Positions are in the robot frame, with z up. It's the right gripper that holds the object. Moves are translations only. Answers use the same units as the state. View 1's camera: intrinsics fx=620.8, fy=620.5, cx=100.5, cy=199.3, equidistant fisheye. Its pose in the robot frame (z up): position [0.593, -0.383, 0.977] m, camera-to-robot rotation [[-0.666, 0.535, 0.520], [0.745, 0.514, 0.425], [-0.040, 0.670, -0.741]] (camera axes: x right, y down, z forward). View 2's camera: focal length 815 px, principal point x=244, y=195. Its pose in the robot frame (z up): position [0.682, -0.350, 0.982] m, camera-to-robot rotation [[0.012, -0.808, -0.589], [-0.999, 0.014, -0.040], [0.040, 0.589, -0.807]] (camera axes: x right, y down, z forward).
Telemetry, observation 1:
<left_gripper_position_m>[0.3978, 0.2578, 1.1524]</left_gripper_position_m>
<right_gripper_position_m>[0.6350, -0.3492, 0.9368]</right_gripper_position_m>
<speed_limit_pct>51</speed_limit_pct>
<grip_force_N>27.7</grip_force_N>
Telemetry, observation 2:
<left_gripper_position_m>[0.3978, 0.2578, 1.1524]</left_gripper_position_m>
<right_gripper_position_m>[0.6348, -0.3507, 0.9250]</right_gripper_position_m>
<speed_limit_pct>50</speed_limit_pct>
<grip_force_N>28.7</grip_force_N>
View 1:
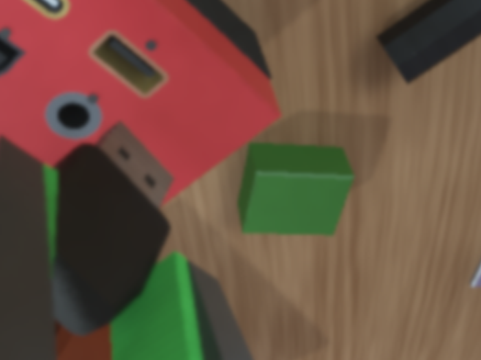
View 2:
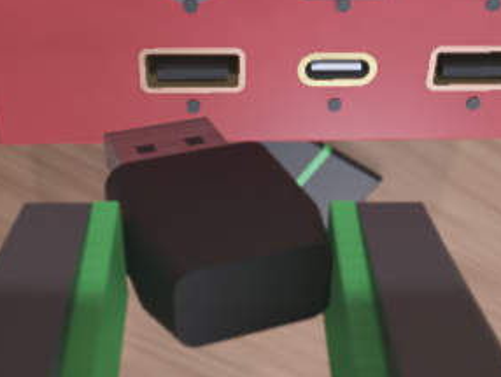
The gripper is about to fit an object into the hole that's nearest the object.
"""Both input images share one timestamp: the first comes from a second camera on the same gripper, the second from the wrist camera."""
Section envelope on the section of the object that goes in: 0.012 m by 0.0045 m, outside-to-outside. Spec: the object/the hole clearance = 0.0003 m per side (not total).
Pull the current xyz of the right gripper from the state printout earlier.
[0.6348, -0.3507, 0.9250]
